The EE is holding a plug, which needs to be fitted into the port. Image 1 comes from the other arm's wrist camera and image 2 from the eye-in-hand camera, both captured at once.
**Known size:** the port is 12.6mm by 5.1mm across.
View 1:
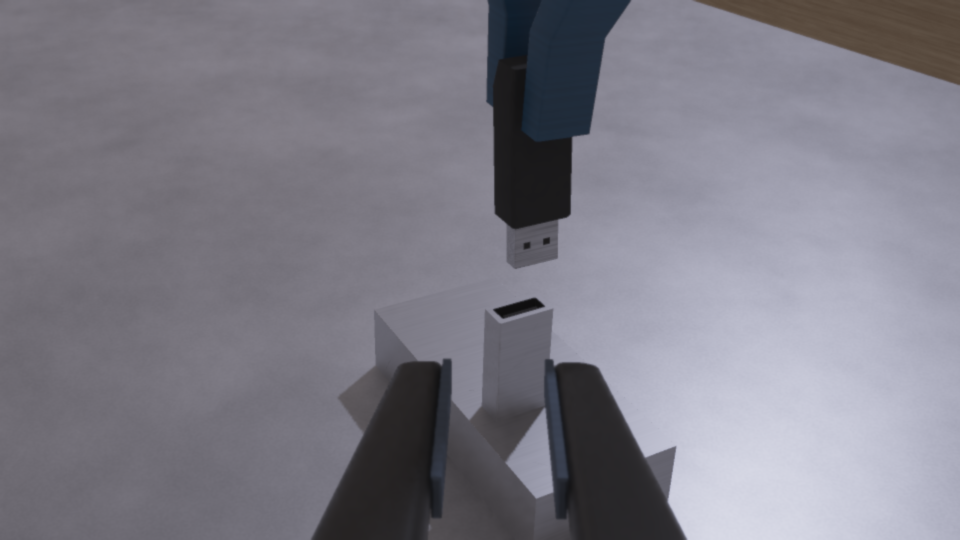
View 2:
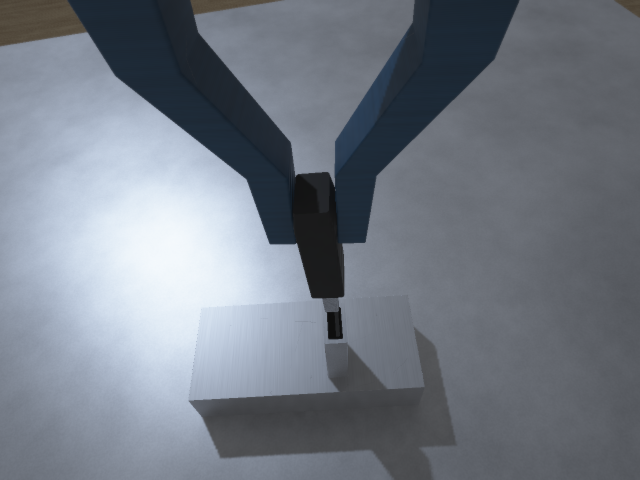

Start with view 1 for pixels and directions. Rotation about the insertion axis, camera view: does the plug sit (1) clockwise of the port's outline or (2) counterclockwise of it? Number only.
1
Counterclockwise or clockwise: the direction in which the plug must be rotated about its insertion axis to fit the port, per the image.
counterclockwise
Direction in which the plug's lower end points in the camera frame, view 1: [0.02, 0.88, 0.47]
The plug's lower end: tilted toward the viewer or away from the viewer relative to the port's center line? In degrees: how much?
Toward, 3°
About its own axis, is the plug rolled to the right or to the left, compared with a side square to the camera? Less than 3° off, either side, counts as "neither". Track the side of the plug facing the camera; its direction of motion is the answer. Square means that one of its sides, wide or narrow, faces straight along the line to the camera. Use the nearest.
Right
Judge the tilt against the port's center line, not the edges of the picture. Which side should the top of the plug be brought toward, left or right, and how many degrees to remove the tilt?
Right, 3°
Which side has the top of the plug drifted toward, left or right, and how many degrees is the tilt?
Left, 3°
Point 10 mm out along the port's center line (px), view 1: (521, 273)
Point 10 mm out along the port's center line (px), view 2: (333, 308)
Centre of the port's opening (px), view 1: (519, 307)
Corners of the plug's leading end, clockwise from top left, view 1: (506, 262), (549, 251), (558, 259), (514, 269)
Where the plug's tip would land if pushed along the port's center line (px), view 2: (333, 314)
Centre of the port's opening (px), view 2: (334, 322)
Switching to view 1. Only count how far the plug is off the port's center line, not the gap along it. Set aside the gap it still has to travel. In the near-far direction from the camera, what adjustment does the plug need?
Move it nearer the camera.
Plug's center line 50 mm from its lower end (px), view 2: (311, 192)
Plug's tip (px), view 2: (332, 296)
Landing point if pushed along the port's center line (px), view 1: (529, 304)
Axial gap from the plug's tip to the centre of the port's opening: 12.6 mm
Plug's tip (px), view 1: (532, 260)
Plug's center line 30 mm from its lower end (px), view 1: (532, 145)
